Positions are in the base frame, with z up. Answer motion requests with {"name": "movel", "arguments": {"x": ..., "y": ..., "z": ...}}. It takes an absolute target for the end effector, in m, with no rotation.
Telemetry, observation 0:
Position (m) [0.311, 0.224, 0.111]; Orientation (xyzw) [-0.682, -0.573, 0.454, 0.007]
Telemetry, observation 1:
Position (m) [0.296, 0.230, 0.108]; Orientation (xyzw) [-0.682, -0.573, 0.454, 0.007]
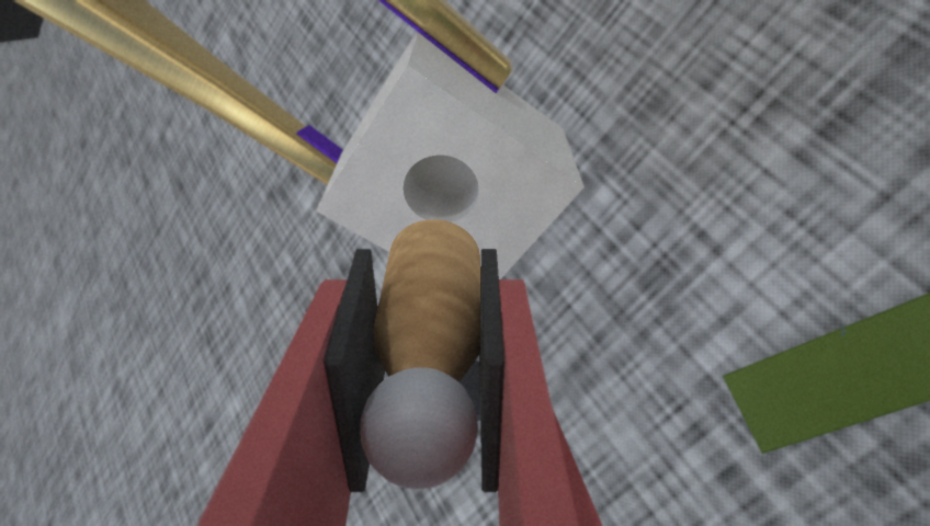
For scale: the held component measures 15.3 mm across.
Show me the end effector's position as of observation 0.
[0.311, 0.224, 0.111]
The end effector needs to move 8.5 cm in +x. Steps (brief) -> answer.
Now at [0.296, 0.230, 0.108]
Move by [0.085, 0.000, 0.000]
x: 0.296 + 0.085 = 0.381
y: 0.230 + 0.000 = 0.230
z: 0.108 + 0.000 = 0.108
Answer: {"name": "movel", "arguments": {"x": 0.381, "y": 0.230, "z": 0.108}}
